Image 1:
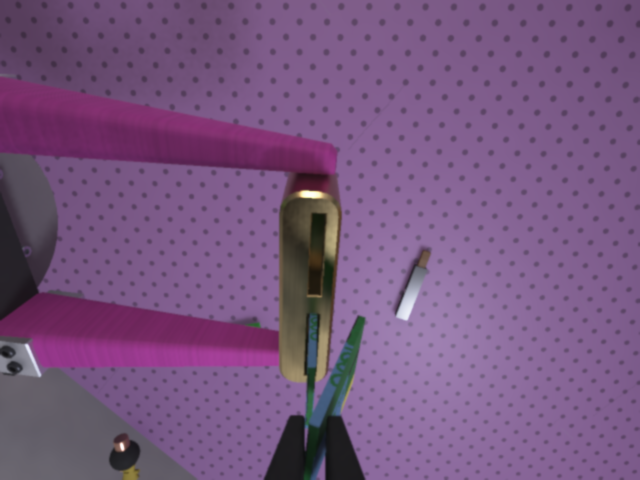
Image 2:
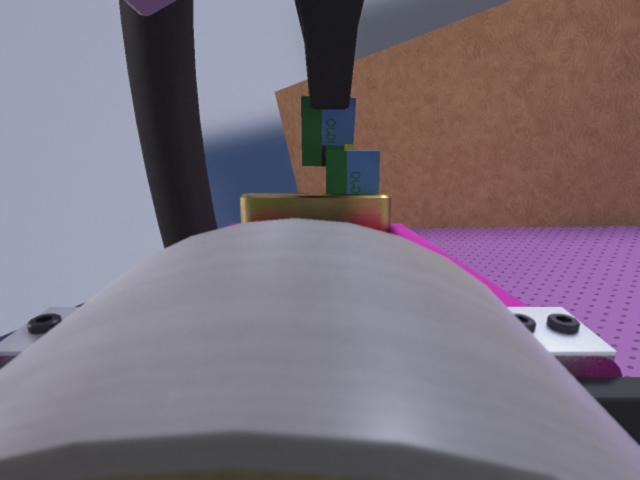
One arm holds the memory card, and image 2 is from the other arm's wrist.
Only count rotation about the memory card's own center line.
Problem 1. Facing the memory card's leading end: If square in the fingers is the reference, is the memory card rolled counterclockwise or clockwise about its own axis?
counterclockwise
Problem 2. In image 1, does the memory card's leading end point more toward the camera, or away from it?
away
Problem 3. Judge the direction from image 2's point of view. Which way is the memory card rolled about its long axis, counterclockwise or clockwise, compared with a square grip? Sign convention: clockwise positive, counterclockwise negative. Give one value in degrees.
+4.7
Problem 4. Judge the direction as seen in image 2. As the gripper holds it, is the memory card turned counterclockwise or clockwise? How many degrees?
clockwise, 4.7 deg
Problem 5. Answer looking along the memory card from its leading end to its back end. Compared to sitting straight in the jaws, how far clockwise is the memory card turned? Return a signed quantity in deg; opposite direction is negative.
-4.7
